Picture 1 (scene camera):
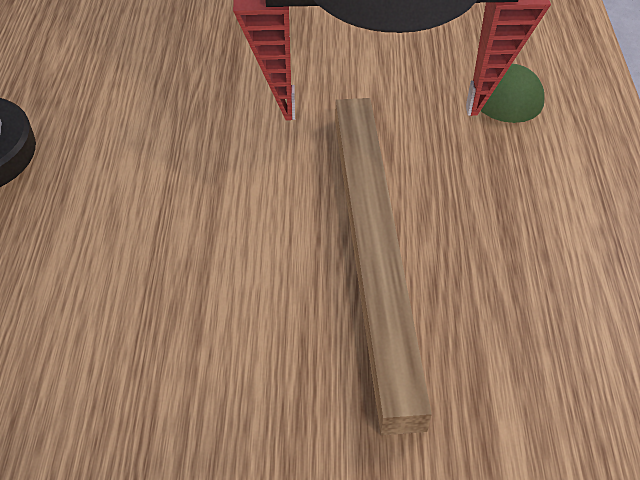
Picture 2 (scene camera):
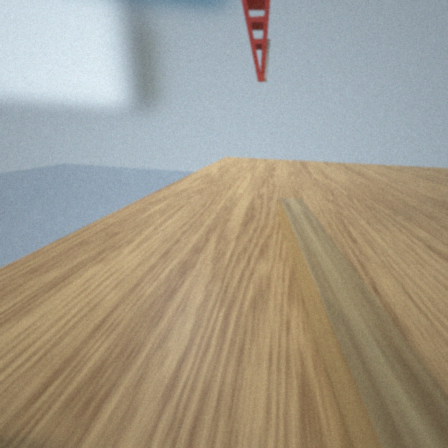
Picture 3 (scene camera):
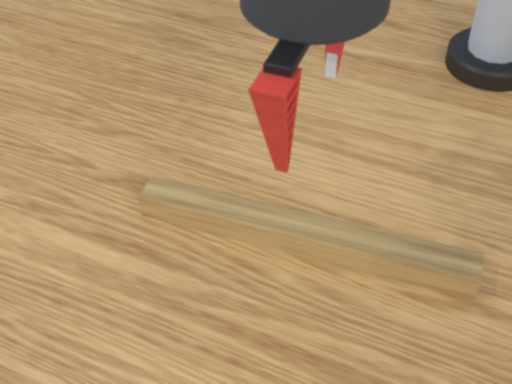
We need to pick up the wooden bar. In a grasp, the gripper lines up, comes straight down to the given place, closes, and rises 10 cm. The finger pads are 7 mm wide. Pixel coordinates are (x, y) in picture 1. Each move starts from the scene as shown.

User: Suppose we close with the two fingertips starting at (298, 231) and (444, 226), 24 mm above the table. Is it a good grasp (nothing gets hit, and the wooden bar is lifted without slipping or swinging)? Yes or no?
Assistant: No

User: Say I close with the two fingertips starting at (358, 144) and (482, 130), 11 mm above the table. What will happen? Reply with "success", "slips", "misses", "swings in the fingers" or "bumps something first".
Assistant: bumps something first

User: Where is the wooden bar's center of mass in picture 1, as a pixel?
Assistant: (374, 241)
